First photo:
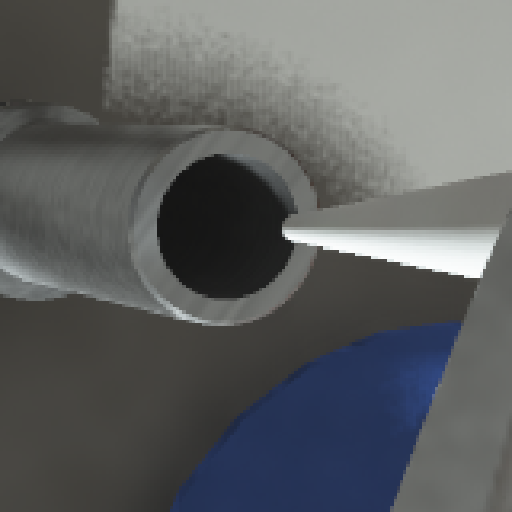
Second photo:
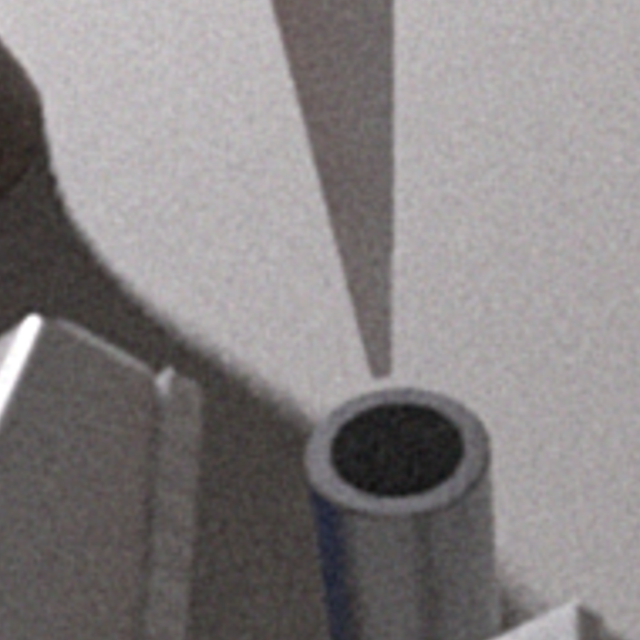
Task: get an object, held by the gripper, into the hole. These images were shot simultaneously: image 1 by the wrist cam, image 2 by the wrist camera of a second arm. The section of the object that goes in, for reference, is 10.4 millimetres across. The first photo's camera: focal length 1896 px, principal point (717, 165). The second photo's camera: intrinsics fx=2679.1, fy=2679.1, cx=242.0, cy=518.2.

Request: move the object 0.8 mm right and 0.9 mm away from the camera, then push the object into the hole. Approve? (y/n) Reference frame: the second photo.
No. Tilt the object's rear end 4.0° away from the camera, pivoting on its tip. Then make that move, and push it straight in.
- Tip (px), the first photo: (293, 227)
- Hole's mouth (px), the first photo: (228, 226)
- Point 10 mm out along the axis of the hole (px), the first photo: (275, 232)
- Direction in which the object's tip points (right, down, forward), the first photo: [-0.63, 0.03, 0.78]
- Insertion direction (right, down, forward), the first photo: [-0.59, -0.02, 0.81]
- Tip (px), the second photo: (381, 370)
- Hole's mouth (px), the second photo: (397, 449)
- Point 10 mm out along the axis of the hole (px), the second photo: (390, 370)
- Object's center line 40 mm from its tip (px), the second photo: (336, 22)
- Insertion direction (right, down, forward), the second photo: [0.10, 0.68, 0.72]
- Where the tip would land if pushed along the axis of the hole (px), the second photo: (389, 457)
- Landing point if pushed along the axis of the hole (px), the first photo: (241, 221)

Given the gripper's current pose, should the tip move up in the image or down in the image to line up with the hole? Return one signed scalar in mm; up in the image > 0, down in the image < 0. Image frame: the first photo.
-0.5

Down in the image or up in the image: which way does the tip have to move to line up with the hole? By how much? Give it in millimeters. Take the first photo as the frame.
Down, 0.5 mm

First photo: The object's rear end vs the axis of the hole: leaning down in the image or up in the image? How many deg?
Up, 3.2°
